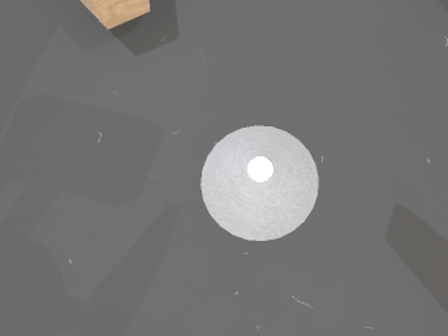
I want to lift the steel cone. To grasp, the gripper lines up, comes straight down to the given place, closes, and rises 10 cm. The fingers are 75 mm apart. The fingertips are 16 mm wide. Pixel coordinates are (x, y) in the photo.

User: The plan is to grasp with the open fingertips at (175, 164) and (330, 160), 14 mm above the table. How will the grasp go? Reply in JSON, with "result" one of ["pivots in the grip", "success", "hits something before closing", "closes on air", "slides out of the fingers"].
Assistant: {"result": "slides out of the fingers"}
